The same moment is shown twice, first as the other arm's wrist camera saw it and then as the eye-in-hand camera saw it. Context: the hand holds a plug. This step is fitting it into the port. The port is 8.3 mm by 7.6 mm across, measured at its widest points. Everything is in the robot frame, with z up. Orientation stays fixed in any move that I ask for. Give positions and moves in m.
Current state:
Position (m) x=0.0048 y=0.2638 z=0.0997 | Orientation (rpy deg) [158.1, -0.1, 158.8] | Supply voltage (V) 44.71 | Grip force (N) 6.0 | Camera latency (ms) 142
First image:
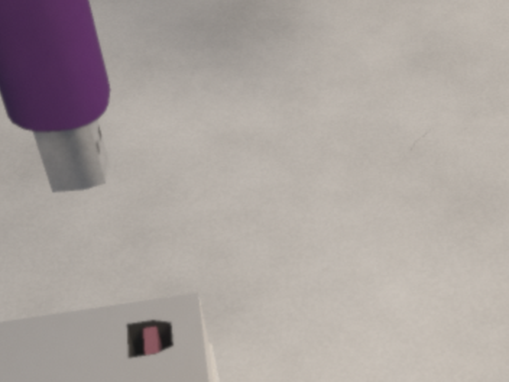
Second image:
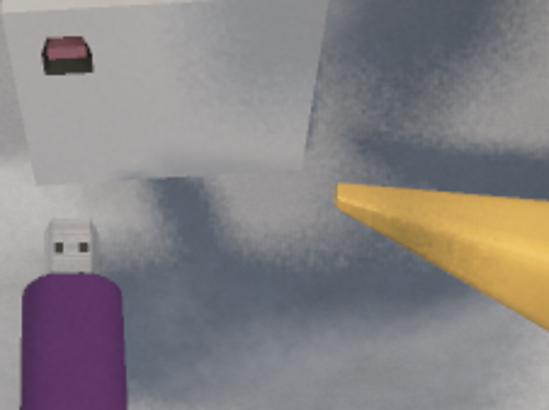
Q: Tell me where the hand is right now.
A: x=0.0048 y=0.2638 z=0.0997
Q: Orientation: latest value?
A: [158.1, -0.1, 158.8]
